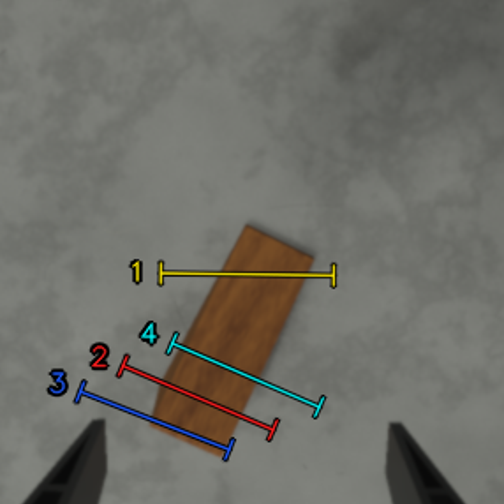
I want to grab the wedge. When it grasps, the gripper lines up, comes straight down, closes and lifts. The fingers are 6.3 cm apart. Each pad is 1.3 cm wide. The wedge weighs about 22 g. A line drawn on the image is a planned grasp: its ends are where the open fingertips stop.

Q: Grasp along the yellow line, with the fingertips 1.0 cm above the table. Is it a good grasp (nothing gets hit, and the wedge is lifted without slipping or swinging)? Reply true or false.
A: false
